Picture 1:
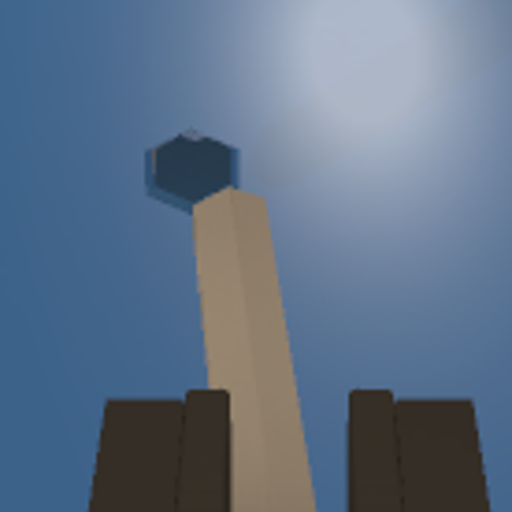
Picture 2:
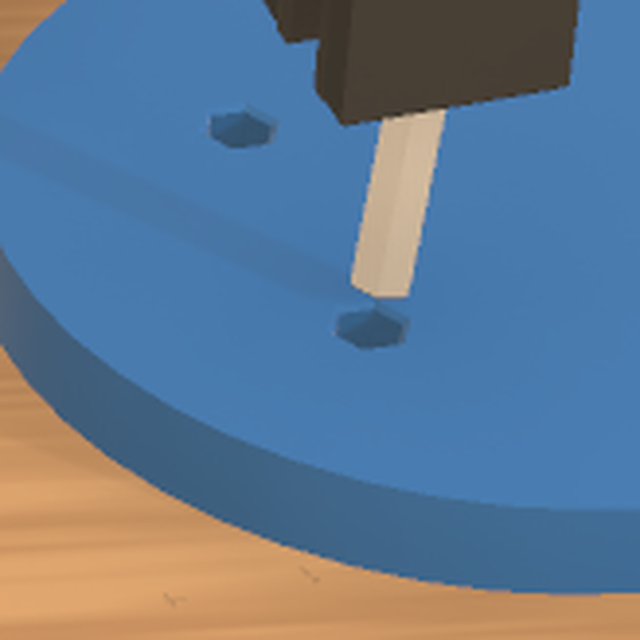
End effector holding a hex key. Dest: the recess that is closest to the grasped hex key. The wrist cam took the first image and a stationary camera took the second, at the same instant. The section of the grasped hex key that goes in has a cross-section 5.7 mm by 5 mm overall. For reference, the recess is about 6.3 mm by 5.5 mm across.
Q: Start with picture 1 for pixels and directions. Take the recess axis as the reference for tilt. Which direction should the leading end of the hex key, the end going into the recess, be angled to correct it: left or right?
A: right
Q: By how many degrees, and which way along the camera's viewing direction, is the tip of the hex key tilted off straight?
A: 7° toward the camera
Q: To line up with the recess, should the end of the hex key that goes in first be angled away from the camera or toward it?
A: away
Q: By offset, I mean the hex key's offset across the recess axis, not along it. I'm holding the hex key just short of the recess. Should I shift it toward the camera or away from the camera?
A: I should shift it toward the camera.
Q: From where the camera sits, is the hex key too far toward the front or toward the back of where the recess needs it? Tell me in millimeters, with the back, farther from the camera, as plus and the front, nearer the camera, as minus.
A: +1.7 mm
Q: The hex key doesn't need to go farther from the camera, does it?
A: No, it doesn't.
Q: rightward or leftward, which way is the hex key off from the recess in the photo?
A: rightward
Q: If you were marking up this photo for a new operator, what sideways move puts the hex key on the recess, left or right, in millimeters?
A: Left, 2.6 mm
